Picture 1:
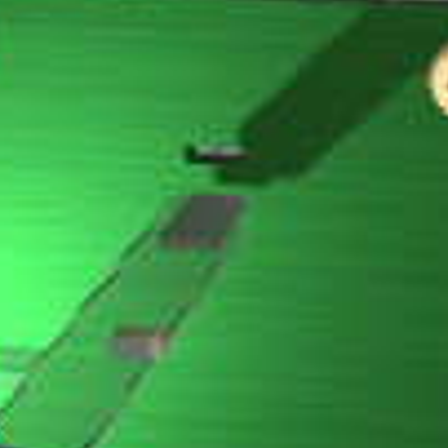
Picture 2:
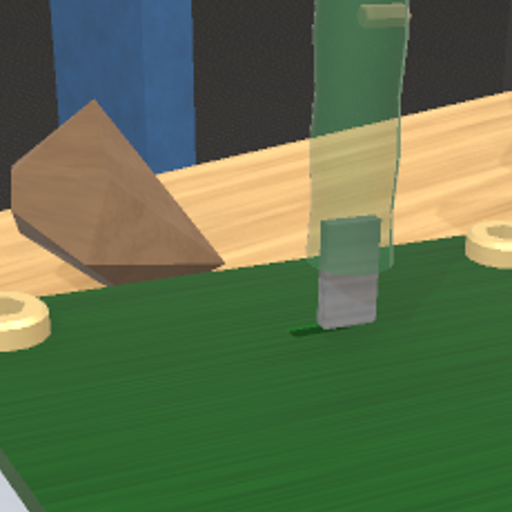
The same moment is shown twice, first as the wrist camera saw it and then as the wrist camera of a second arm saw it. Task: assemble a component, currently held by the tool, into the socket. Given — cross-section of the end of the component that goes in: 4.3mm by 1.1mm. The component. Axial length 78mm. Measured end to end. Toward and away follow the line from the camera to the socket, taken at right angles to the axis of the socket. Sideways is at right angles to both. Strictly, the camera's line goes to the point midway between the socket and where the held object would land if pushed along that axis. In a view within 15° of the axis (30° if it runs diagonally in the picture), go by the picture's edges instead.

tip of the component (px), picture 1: [220, 200]
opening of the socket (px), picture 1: [214, 156]
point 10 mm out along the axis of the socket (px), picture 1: [168, 210]
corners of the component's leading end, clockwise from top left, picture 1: [192, 192], [245, 195], [247, 207], [195, 204]
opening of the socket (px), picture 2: [319, 328]
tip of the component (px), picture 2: [346, 323]
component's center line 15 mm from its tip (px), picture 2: [356, 120]
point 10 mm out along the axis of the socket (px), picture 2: [322, 200]
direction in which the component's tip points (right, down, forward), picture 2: [-0.09, 0.85, 0.52]
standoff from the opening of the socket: 2 mm
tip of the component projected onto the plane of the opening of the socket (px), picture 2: [345, 343]
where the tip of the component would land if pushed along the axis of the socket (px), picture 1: [226, 191]

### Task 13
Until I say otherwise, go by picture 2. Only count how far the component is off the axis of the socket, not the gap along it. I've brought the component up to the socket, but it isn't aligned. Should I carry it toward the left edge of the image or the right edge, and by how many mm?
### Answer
The left edge, 2 mm

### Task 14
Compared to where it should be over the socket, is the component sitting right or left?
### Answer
right

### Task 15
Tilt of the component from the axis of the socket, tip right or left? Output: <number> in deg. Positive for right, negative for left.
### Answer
-1

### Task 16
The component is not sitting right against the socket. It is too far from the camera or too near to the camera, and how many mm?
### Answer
Too near to the camera, by 3 mm.

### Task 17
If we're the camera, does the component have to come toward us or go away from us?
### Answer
away from us

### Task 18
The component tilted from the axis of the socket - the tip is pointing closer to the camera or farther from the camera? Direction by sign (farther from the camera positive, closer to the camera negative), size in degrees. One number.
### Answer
0

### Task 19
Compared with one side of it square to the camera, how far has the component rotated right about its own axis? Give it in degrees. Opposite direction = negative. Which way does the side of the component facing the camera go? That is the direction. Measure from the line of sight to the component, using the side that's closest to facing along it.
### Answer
29
